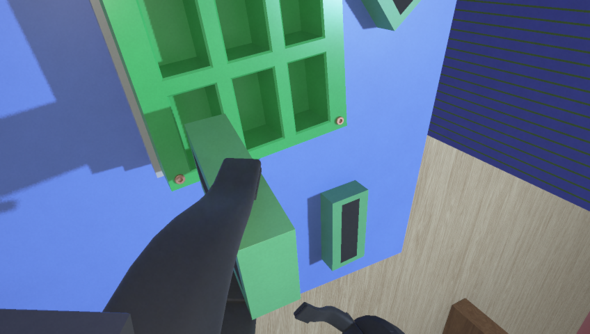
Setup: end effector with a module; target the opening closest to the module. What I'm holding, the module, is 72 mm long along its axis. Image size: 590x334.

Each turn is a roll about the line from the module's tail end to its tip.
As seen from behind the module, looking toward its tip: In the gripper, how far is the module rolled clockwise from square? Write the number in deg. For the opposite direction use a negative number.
-10
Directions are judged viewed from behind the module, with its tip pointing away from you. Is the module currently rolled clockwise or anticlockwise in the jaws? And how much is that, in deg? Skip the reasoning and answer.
Anticlockwise, 10°
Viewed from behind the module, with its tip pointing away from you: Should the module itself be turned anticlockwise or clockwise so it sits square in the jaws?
Clockwise
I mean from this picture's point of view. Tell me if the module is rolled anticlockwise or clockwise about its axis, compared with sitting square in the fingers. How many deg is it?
Anticlockwise, 10°
